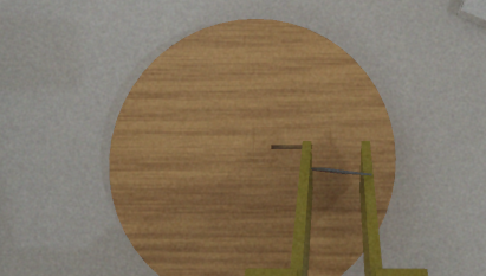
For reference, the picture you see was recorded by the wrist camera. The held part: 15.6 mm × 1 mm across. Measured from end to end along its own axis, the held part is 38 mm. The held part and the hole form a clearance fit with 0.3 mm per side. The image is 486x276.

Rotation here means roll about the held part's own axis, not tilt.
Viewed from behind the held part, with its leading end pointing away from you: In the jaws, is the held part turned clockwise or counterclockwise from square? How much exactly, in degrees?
7.1° clockwise

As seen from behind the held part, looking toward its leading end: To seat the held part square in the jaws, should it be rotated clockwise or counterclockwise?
Counterclockwise
